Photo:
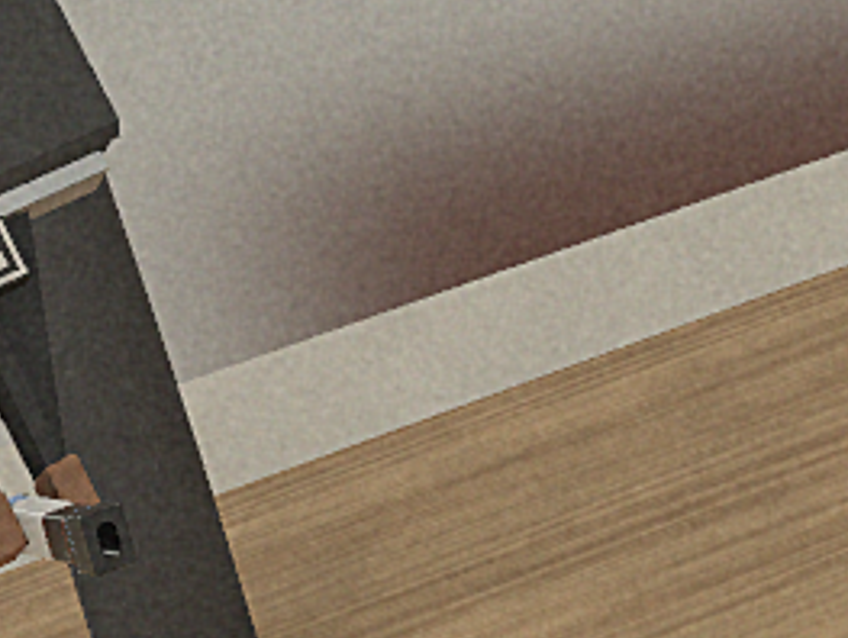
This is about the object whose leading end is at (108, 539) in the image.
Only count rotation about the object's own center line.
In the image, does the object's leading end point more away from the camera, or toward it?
toward
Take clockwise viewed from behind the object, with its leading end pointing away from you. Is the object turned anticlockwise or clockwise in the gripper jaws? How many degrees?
anticlockwise, 7.2°
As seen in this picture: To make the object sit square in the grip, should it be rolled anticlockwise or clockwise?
anticlockwise
